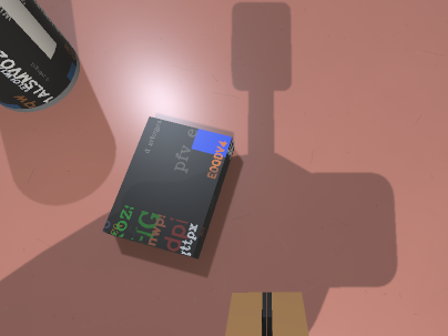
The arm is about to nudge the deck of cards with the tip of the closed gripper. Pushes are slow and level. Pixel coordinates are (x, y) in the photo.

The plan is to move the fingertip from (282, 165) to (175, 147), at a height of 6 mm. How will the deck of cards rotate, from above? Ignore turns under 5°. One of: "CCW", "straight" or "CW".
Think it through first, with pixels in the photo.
In the photo, it goes mostly left.
The center of mass is at (173, 186).
The push's line passes above the center of mass.
Pushing left, above the center of mass, turns it counterclockwise.
Answer: CCW
